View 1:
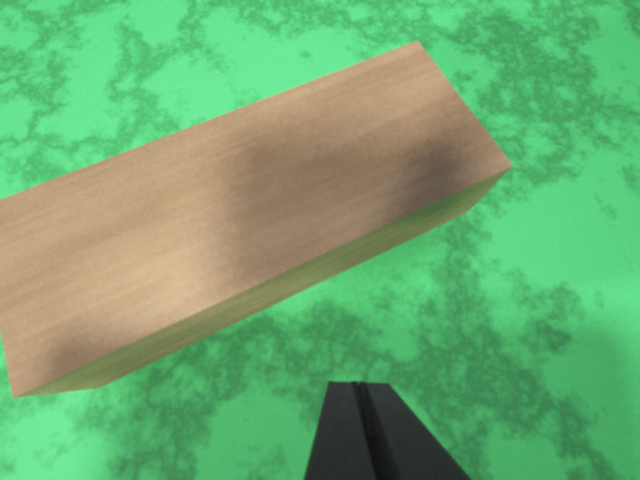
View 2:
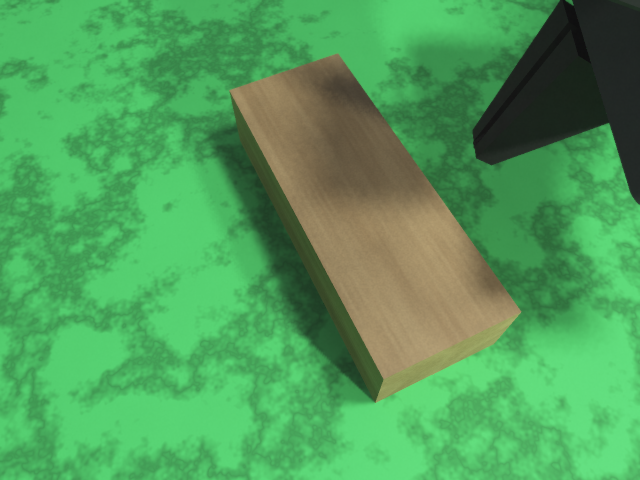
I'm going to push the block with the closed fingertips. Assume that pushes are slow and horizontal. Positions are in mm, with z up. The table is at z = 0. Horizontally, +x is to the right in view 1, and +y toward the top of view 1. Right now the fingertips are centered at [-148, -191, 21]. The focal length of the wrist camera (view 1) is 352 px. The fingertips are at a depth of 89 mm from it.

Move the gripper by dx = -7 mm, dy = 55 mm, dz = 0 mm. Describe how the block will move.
It slides, and turns counterclockwise by about 20° (seen from above).
